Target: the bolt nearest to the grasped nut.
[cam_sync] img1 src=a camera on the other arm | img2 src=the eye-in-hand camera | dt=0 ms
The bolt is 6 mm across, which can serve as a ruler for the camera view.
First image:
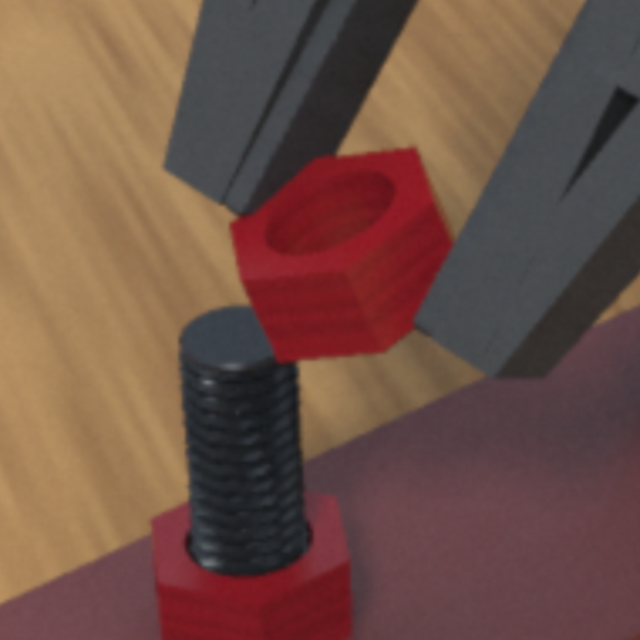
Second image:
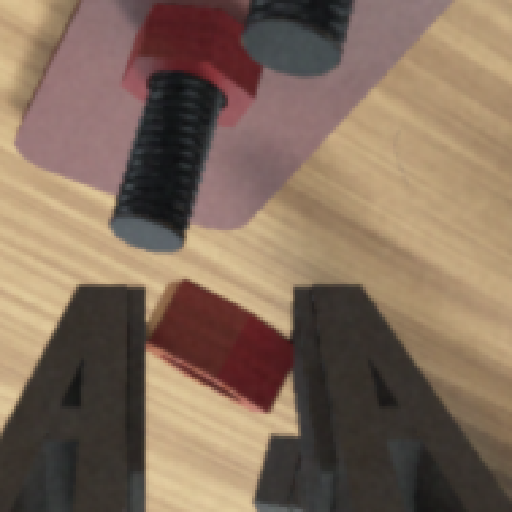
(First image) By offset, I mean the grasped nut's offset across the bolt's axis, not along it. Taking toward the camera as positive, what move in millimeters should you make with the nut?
-4.2 mm
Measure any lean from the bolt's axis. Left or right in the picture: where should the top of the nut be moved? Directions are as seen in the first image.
Right
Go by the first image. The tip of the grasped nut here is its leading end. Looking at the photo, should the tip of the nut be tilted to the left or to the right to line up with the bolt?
To the left.
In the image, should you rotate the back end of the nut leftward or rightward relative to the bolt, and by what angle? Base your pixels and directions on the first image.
Rightward, 20°
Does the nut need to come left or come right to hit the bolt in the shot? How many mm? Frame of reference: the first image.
Left, 6.4 mm
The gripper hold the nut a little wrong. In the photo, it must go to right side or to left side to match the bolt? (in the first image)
Left side
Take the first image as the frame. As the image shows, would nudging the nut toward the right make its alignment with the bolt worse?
Yes
